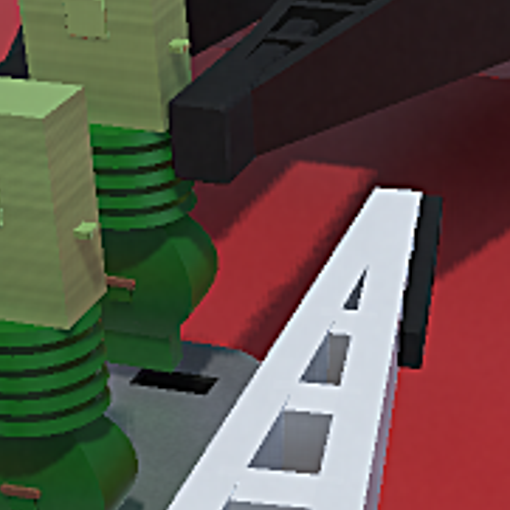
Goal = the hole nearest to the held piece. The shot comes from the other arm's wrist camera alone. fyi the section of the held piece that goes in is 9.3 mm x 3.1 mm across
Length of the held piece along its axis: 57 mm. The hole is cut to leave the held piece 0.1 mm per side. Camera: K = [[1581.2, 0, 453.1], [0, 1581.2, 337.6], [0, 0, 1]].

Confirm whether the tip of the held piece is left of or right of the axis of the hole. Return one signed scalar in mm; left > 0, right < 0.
3.5

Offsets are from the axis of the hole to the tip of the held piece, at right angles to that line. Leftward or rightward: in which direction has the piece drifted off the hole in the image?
Leftward

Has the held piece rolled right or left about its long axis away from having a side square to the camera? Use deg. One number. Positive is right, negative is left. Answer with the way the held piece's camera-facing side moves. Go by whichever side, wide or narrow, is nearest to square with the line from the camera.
-28.0

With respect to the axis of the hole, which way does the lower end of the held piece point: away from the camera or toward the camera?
Away

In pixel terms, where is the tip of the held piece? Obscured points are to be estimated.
(144, 361)

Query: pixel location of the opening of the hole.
(174, 380)

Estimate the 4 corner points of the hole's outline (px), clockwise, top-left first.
(145, 369), (213, 379), (203, 392), (134, 382)

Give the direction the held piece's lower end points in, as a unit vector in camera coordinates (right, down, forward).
[-0.01, 0.84, 0.54]

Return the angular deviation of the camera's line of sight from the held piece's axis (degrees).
57.4 degrees

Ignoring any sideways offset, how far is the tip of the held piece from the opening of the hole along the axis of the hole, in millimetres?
2.5 mm

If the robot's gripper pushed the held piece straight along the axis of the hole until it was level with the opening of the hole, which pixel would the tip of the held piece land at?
(146, 378)

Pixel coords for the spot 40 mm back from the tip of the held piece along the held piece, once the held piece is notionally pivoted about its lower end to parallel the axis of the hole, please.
(114, 62)
